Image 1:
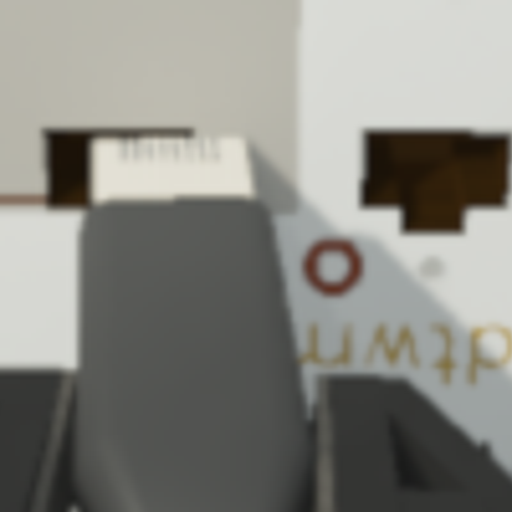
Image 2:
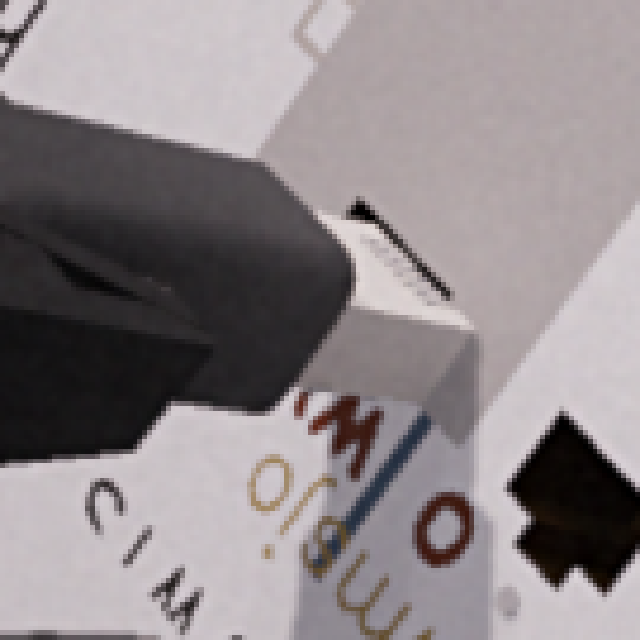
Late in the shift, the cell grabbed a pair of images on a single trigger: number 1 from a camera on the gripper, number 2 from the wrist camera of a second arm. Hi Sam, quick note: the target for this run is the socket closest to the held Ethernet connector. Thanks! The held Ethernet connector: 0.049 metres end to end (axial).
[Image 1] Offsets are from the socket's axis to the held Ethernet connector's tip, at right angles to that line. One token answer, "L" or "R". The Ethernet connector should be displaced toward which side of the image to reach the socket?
L

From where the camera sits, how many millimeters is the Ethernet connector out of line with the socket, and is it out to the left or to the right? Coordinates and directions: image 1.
4 mm, to the right

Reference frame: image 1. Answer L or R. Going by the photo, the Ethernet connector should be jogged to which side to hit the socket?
L

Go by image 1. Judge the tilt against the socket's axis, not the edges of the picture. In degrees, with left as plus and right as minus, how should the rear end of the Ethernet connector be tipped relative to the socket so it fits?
+6°

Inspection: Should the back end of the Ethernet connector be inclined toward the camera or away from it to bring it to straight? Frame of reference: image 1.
The back end should be inclined 3° toward the camera.

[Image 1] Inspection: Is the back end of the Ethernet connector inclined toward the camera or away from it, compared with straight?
The back end is inclined 3° away from the camera.

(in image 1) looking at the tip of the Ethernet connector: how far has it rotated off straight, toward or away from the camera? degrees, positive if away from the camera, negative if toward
-3°
